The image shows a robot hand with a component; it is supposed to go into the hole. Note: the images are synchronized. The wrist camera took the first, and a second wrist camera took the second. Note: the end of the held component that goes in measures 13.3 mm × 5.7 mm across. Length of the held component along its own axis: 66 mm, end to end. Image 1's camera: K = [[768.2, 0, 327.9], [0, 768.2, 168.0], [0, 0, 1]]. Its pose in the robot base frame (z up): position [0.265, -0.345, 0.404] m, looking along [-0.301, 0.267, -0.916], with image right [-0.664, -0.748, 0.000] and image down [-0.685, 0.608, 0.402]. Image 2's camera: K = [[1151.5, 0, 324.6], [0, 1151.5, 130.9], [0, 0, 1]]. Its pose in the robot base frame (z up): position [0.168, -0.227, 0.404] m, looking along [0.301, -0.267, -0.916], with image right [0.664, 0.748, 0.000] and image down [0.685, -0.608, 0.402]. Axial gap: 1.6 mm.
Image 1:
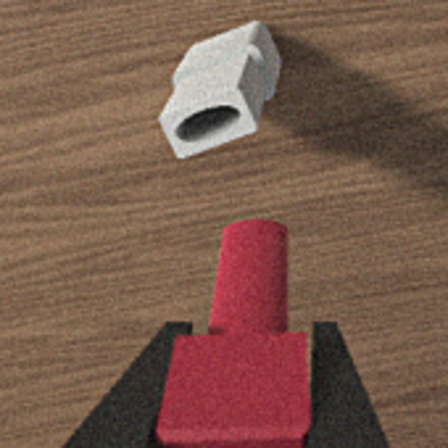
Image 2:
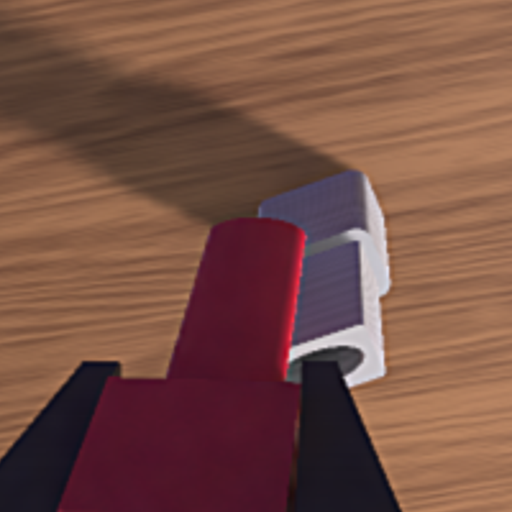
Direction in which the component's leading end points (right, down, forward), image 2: [0.05, -0.39, 0.92]
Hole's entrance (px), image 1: (207, 124)
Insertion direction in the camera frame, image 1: [0.00, -0.40, 0.92]
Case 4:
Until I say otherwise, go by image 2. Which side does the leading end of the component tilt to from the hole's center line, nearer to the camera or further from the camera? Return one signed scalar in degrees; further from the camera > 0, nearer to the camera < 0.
+1
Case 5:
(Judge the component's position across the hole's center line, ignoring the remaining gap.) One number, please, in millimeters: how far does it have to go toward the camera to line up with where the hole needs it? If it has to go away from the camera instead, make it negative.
-22.3 mm
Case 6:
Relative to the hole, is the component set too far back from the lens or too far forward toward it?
Too far forward toward the lens, 22.3 mm.
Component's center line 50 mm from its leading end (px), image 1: (243, 399)
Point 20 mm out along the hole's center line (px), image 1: (191, 164)
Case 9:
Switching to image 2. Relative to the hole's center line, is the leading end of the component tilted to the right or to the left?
Right
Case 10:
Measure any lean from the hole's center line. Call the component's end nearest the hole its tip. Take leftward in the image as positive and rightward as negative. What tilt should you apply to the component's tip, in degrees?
3°
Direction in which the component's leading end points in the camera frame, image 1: [-0.05, -0.41, 0.91]
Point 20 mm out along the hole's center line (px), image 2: (319, 458)
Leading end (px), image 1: (255, 231)
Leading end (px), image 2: (257, 235)
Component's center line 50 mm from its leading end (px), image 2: (203, 479)
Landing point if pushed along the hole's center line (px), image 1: (256, 227)
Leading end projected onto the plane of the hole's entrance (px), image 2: (257, 229)
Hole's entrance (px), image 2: (320, 367)
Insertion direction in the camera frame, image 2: [0.00, -0.40, 0.92]
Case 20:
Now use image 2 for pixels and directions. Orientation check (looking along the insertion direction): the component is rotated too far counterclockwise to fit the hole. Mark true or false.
False
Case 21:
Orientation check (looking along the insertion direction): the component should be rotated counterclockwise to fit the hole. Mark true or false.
True
